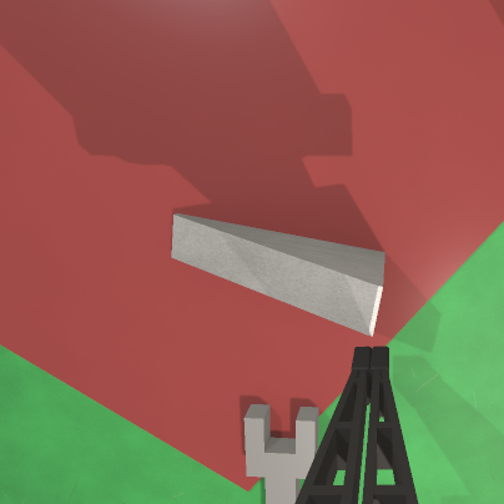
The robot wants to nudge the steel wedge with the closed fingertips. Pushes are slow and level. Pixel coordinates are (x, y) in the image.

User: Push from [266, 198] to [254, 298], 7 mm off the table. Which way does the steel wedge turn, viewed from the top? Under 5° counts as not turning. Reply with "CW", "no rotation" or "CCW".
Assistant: CCW
